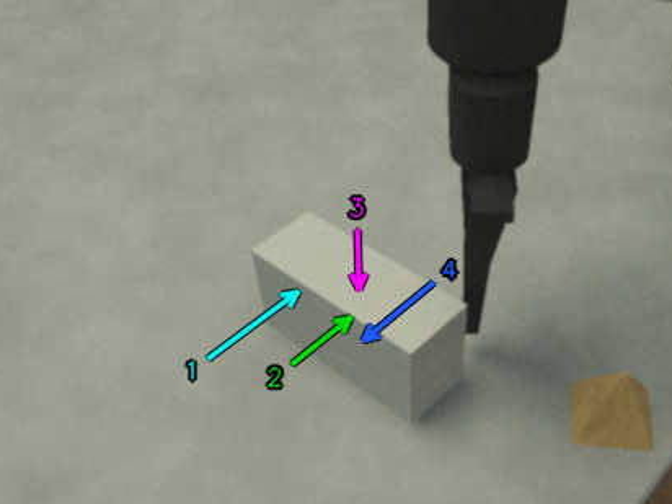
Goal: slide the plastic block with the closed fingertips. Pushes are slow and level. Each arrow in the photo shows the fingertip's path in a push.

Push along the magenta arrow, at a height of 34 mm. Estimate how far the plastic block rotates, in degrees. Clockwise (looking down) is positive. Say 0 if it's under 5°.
-12
